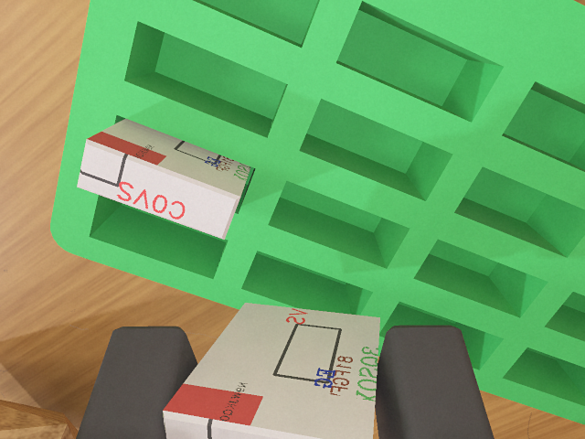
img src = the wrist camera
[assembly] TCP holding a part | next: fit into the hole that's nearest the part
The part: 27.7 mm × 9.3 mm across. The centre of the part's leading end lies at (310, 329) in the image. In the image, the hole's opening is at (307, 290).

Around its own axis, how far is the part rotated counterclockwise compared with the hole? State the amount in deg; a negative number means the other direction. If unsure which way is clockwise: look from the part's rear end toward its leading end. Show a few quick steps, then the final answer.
Across its leading end, its midline runs from (249, 321) to (375, 337)
Matched to the hole, that would run from (253, 300) to (369, 359)
So it's rolled about 23° counterclockwise
Final answer: 23

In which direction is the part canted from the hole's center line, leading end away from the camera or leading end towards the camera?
away

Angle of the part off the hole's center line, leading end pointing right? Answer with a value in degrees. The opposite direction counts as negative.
12

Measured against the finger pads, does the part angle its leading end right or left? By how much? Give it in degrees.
12° right

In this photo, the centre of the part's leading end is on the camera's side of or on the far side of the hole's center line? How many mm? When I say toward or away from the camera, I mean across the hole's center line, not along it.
1.0 mm to the camera's side

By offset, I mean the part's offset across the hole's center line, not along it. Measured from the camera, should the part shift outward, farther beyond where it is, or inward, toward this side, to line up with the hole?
Outward

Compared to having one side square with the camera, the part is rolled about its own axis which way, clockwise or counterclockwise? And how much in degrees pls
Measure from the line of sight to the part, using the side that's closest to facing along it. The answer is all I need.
17° counterclockwise

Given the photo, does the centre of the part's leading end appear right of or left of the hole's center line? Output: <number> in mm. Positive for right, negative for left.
0.5

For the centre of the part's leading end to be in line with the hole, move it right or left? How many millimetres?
0.5 mm left

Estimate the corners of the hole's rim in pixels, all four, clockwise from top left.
(257, 250), (373, 292), (353, 327), (241, 288)

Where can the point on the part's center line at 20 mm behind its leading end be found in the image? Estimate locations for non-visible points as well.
(287, 390)

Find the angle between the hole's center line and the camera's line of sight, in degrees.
34

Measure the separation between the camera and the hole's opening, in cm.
10.2 cm

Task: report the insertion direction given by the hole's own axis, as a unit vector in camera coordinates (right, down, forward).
[0.01, -0.41, 0.91]

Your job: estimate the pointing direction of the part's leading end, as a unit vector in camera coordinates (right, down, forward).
[0.23, -0.25, 0.94]

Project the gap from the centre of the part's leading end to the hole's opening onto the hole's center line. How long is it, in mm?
15.5 mm

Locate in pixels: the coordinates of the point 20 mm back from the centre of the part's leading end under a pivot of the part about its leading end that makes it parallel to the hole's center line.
(313, 409)

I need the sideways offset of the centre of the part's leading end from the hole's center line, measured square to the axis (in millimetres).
1.1
